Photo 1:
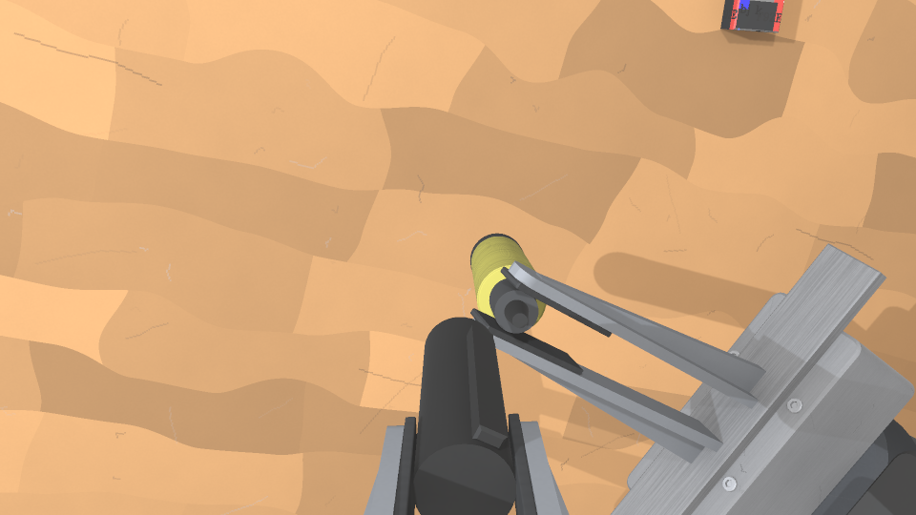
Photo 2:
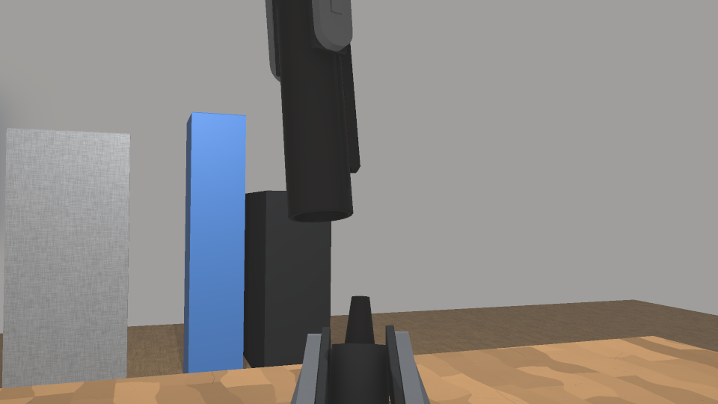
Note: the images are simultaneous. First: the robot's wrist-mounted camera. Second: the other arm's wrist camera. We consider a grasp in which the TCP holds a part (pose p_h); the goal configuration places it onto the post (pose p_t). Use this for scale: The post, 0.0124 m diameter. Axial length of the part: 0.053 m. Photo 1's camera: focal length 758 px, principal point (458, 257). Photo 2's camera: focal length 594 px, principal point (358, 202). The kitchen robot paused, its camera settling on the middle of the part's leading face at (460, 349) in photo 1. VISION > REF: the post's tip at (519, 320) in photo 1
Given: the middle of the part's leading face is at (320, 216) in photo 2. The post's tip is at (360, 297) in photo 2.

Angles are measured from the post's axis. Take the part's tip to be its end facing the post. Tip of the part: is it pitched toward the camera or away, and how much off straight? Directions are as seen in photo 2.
Away, 3.8°
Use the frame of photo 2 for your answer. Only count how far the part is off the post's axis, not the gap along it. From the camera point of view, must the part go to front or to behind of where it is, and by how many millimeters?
To front, 11 mm
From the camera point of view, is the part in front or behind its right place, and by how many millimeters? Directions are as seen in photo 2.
Behind, 11 mm
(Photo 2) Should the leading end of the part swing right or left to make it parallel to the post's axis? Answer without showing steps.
Left
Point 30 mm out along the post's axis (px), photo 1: (533, 356)
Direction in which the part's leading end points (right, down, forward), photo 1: [-0.01, -0.27, 0.96]
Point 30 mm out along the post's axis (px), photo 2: (363, 159)
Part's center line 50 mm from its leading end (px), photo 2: (307, 20)
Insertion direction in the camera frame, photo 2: [-0.02, 0.96, -0.28]
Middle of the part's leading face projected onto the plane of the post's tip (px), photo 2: (317, 302)
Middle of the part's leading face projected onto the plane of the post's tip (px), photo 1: (459, 327)
